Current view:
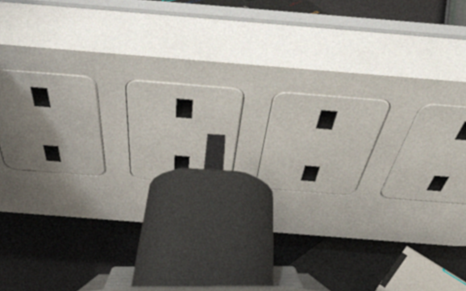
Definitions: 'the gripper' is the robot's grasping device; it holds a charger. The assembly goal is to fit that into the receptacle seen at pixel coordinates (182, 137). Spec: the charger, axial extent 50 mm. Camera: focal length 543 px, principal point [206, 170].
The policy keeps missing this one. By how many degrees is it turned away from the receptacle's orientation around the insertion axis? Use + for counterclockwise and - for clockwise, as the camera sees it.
4°
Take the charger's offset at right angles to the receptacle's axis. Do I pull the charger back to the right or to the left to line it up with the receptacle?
left
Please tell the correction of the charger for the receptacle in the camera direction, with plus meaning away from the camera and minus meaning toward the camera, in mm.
+13 mm
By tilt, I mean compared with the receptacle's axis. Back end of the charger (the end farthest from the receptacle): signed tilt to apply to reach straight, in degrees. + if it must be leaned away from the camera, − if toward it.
-4°
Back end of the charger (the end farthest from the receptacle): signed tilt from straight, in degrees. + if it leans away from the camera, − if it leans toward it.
4°
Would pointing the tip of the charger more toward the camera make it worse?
Yes
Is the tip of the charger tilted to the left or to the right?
The tip is tilted to the right.
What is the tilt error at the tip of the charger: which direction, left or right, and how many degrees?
Right, 2°
